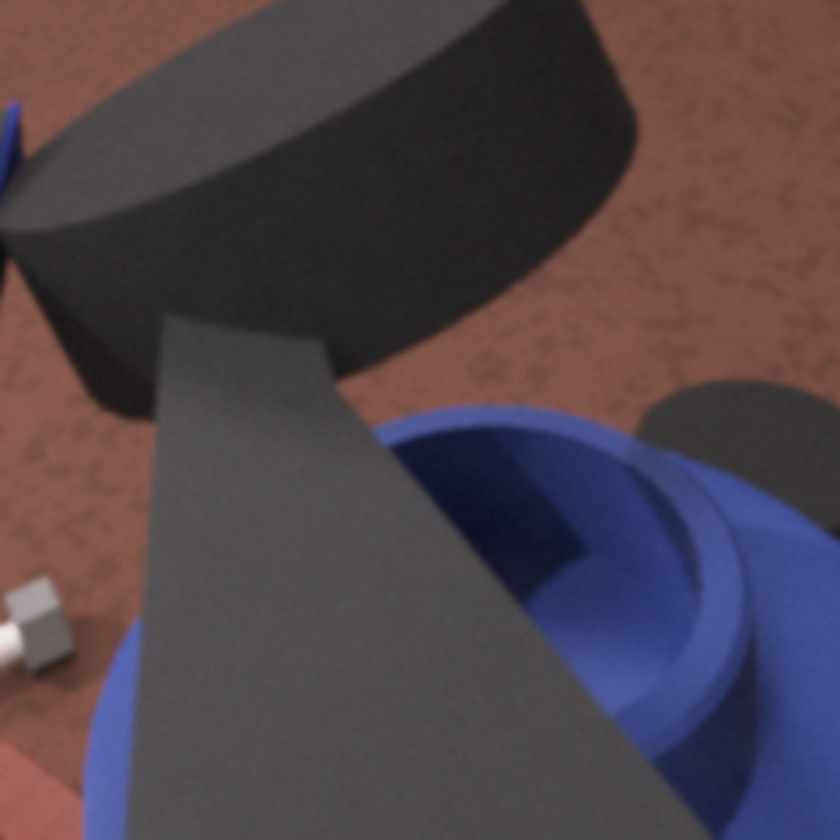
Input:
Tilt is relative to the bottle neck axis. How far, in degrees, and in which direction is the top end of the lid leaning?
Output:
18.0° to the left
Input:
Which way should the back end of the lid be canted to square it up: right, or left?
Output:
It should be canted right.
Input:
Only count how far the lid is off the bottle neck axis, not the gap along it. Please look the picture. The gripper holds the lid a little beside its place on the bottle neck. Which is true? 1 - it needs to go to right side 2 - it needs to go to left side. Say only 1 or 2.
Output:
1
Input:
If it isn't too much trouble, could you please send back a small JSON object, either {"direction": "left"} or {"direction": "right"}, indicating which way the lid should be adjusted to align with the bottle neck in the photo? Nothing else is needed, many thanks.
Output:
{"direction": "right"}
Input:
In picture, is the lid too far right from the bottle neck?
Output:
No
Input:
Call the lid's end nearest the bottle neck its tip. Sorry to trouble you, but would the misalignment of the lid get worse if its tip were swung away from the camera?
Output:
No
